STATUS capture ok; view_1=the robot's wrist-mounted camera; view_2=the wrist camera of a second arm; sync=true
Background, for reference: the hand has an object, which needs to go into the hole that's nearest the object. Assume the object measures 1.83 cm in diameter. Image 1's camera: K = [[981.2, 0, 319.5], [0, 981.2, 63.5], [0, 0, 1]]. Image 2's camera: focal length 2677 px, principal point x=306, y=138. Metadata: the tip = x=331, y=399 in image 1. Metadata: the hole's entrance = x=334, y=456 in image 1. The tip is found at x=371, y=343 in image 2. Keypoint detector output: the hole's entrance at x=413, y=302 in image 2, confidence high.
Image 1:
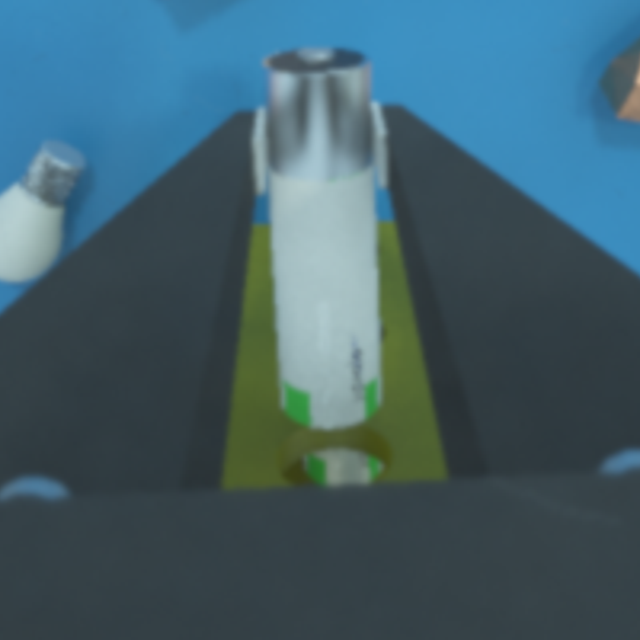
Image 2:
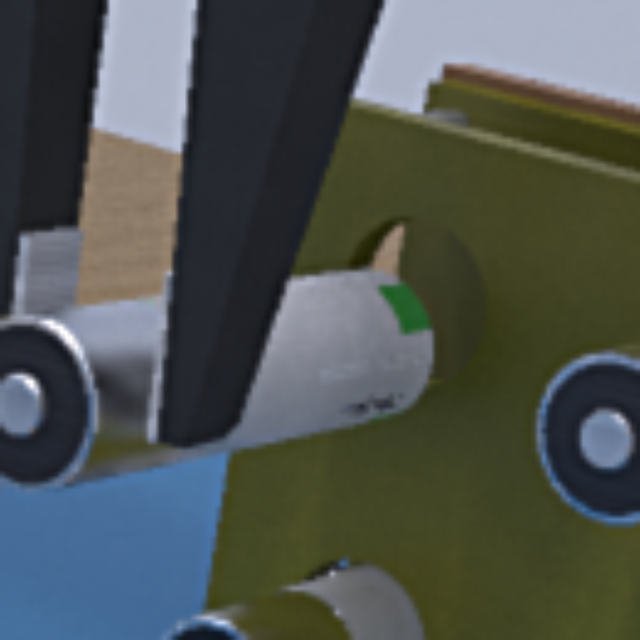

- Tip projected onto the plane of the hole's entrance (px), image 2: x=410, y=336
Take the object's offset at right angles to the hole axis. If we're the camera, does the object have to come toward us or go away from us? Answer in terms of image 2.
toward us
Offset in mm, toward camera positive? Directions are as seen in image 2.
-1.5 mm
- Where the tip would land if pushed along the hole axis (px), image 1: x=332, y=441
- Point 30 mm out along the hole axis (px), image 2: x=274, y=327
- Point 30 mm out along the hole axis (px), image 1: x=327, y=305
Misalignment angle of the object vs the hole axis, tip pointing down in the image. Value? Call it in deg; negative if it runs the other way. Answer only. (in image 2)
1
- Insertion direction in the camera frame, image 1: [0.04, 0.97, 0.23]
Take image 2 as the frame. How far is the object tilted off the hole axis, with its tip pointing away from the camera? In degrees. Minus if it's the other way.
0
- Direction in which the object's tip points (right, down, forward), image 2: [0.56, -0.03, 0.82]
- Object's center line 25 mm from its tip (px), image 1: x=325, y=276
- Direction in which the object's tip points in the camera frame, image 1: [0.04, 0.97, 0.25]
